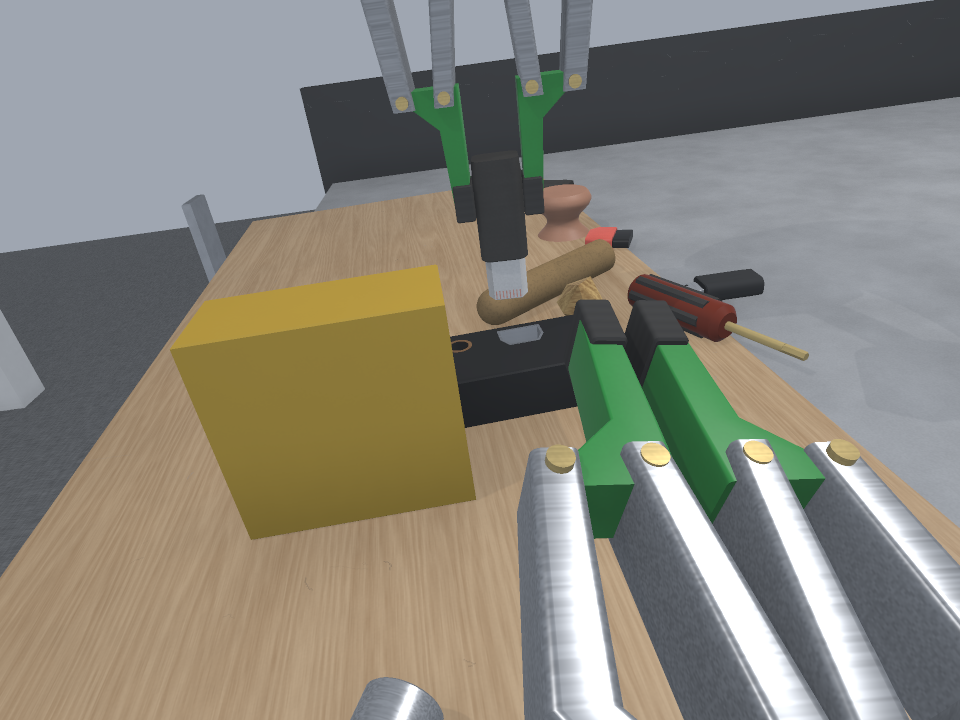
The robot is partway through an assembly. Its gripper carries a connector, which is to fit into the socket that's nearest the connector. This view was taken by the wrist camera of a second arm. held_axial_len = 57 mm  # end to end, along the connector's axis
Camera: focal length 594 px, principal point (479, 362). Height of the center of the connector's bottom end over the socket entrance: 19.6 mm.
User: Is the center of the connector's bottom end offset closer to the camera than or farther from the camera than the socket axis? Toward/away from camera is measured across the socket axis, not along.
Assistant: farther
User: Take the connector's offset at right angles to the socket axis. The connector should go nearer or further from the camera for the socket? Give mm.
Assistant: Nearer, 2.1 mm.
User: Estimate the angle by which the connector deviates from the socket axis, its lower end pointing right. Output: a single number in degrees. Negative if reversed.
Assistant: 0
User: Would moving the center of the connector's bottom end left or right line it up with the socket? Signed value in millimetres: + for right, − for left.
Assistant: 3.7
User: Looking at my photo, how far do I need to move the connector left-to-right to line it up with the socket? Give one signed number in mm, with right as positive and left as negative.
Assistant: +3.7 mm
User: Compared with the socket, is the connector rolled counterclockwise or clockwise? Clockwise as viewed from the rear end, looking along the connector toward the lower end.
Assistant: clockwise
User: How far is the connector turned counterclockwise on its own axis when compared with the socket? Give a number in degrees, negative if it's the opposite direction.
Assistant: -9
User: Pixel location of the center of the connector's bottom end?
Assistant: (508, 293)
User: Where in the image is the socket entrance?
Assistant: (521, 334)
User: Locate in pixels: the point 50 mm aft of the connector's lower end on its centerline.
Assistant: (496, 175)
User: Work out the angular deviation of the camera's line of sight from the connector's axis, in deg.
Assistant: 67°
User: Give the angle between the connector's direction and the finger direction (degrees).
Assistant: 0°
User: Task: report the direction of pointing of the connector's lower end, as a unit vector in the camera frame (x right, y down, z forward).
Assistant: [0.12, 0.86, 0.49]
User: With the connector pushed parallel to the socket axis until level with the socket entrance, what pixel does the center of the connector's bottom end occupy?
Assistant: (512, 333)
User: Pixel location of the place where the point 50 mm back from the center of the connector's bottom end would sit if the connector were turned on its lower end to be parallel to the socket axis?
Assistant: (496, 175)
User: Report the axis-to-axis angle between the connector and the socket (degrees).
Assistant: 0°
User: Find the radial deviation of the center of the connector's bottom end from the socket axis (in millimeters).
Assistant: 4.2 mm
